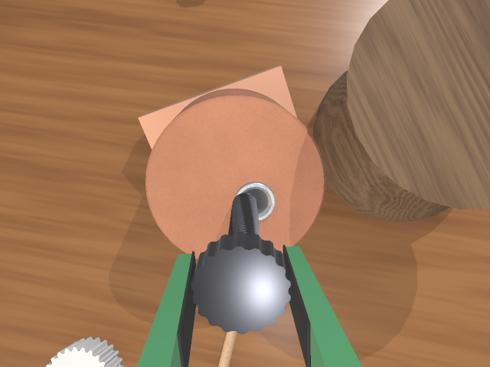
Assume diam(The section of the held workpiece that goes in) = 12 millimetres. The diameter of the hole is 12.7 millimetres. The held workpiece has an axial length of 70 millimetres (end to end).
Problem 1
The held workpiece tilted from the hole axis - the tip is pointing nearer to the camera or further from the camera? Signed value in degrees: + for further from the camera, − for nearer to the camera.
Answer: 0
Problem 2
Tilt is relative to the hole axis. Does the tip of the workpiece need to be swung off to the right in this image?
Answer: No.
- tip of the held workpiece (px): (245, 204)
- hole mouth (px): (255, 202)
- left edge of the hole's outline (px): (241, 205)
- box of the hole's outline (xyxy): [241, 189, 268, 215]
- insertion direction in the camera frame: [-0.04, -0.30, 0.95]
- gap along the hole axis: 1.4 mm
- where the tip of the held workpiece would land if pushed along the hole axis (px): (245, 203)
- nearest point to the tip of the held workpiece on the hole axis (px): (255, 203)
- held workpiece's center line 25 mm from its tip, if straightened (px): (247, 226)
